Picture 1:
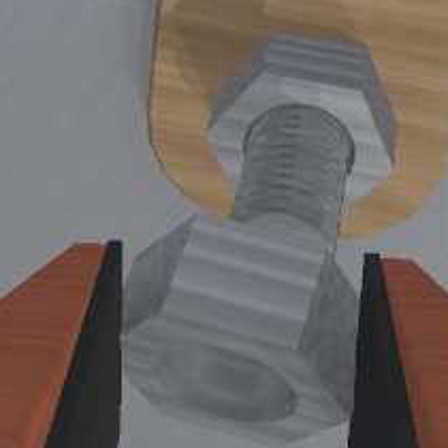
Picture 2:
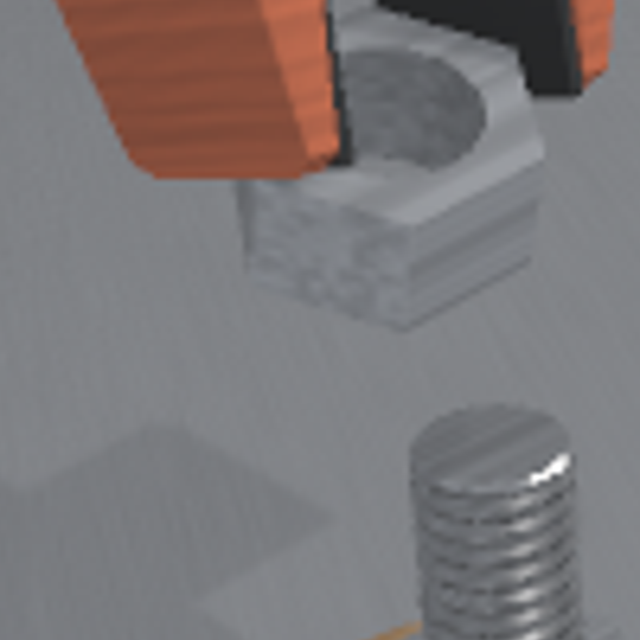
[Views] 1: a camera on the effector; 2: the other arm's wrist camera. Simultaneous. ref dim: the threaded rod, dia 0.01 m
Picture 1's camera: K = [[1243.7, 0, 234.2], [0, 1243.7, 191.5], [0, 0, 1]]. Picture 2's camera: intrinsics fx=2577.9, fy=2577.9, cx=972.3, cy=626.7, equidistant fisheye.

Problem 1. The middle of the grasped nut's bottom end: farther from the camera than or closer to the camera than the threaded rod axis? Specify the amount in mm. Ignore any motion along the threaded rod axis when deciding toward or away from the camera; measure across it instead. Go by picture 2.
farther, 5.2 mm

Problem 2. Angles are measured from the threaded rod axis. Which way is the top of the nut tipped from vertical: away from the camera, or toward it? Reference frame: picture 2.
toward
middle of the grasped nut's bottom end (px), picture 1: (255, 284)
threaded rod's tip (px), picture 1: (277, 261)
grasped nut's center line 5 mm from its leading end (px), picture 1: (236, 342)
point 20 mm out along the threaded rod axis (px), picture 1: (243, 434)
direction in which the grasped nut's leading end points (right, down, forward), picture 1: [0.28, -0.78, 0.56]
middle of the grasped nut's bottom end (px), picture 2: (378, 221)
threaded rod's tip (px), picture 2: (491, 443)
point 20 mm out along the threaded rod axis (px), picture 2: (473, 127)
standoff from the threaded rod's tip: 12.2 mm
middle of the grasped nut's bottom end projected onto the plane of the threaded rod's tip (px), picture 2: (393, 406)
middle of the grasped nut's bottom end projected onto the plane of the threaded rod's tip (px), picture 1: (275, 189)
